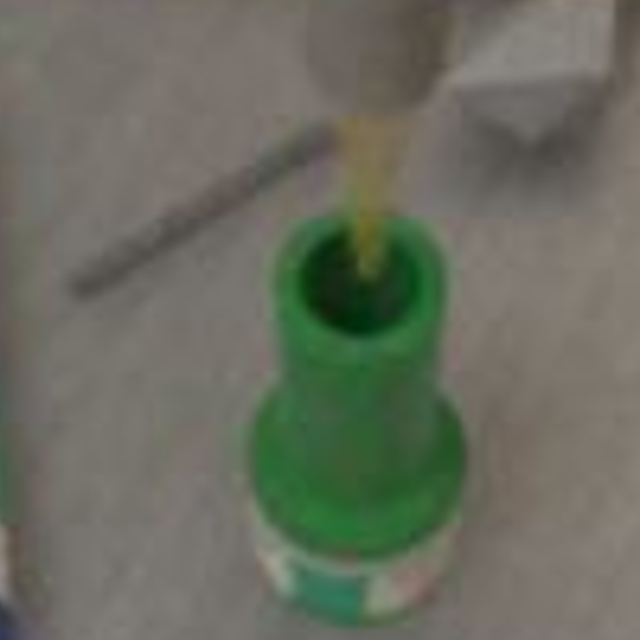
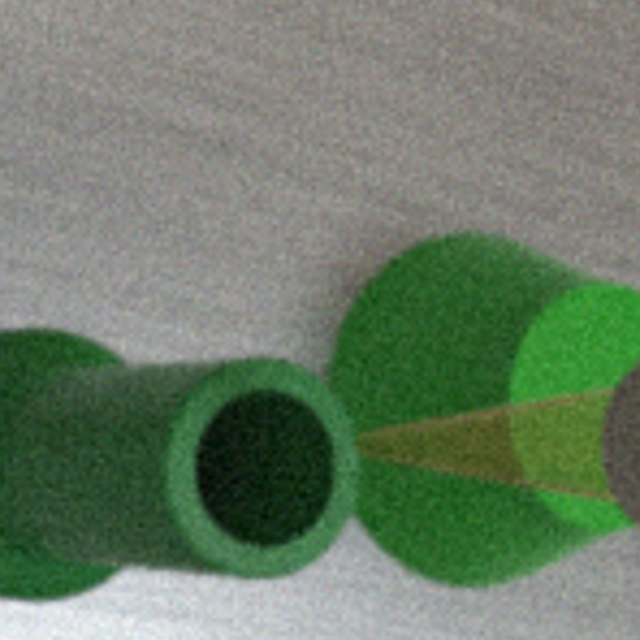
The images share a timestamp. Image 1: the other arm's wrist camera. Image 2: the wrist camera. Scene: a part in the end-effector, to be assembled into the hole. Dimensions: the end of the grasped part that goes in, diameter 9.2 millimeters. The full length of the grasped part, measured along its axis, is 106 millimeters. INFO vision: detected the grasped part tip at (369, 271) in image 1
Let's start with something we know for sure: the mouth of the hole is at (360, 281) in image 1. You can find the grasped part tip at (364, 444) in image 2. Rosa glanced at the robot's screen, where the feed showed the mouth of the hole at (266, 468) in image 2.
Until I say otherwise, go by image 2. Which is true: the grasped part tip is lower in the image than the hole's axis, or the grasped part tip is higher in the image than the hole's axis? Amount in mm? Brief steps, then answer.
Tip at (364, 444), hole at (266, 468)
Gap along the axis ≈ 9.8 mm
Pushed straight in, it lands at (303, 444)
Its miss has a component of 24.3 px up in the image
Scale that way ≈ 11.6 px/mm
Offset = 24.3 / 11.6 = 2.1 mm
Answer: Higher, 2.1 mm
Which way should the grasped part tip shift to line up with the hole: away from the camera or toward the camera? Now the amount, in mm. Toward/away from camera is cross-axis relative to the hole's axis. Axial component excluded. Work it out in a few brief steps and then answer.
Image 2: tip at (364, 444), hole at (266, 468)
Image 1: tip at (369, 271), hole at (360, 281)
Let g be the gap along the axis, d the offset away from image 2's camera, and s the offset downward in image 2
s ≈ -2.1 mm
In image 2 it looks 8.0 mm out along the axis: 0.49 g + 0.87 d + 0.01 s = 8.0
In image 1 it looks 1.1 mm out along the axis: 0.48 g - 0.83 d + 0.28 s = 1.1
Solving: g = 9.9 mm, d = 3.7 mm
Answer: Toward, 3.7 mm
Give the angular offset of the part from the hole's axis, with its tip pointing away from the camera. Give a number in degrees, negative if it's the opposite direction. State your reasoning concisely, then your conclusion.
If it were straight, the part would be seen about 32° from end-on
It's seen about 32° from end-on
Its tail end leans 32 - 32 = 0°
Answer: 0
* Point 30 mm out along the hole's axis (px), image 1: (364, 131)
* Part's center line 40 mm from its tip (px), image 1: (375, 51)
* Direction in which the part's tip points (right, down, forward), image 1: [0.01, 0.31, 0.95]
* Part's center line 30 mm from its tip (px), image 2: (587, 444)
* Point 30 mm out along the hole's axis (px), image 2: (468, 471)
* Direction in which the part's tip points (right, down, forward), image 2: [-0.67, 0.00, 0.75]
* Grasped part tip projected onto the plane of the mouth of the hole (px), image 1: (367, 315)
